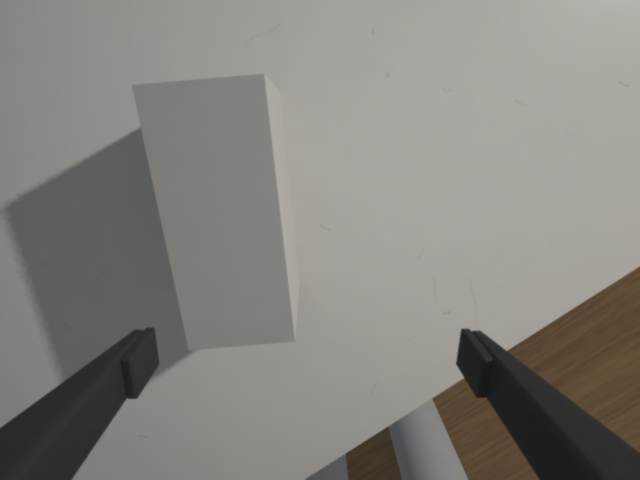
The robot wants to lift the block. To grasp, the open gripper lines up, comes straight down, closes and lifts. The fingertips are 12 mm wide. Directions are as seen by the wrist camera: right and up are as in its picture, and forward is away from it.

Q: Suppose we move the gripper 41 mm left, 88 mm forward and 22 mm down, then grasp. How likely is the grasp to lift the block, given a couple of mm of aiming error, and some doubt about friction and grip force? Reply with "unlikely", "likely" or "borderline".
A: unlikely

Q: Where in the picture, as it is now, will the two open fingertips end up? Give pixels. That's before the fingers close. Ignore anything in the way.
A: (154, 339) and (315, 339)
